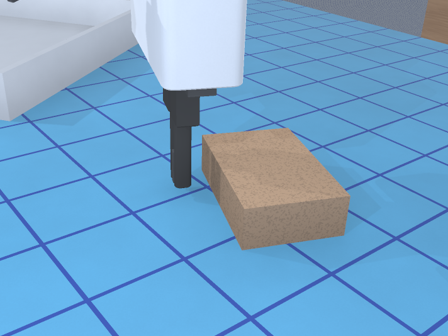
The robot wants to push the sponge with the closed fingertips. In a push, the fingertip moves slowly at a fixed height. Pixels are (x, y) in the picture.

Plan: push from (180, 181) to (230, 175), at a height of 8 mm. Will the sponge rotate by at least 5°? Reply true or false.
true
